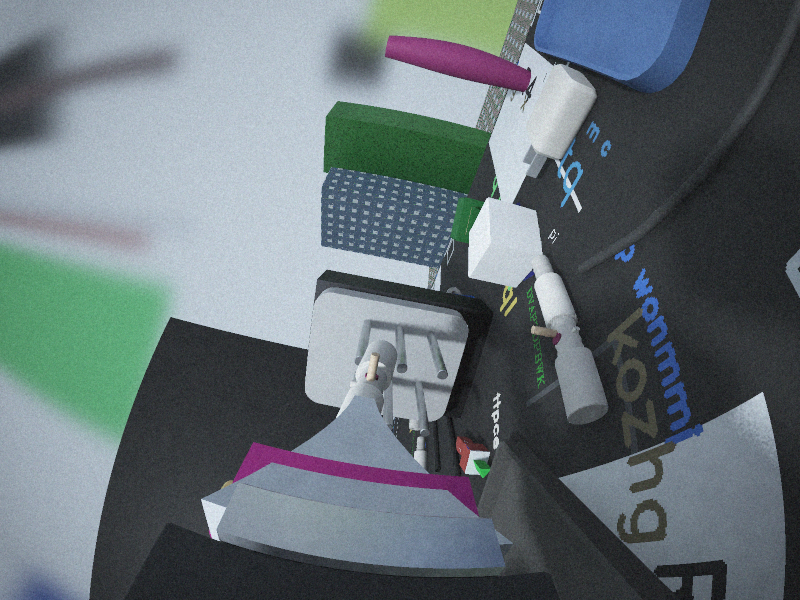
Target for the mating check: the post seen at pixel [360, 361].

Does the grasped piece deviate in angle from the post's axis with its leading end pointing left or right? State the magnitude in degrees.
Right, 7°

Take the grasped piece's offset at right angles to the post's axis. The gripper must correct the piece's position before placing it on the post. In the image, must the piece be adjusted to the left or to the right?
To the left

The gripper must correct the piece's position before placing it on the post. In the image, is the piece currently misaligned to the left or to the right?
To the right

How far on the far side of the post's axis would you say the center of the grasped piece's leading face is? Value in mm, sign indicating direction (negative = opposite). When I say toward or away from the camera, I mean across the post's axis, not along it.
-6.4

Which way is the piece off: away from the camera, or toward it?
toward

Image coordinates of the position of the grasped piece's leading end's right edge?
[397, 357]

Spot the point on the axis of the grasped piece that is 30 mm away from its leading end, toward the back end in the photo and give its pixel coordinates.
[370, 385]

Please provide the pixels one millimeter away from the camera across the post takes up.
1.9

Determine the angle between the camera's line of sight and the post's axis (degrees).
27°

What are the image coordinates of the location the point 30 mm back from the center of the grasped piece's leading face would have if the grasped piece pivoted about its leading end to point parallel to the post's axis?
[379, 388]

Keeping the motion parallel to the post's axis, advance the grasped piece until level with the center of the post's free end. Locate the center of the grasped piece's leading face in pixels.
[381, 351]

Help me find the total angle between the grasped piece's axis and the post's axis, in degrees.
7°
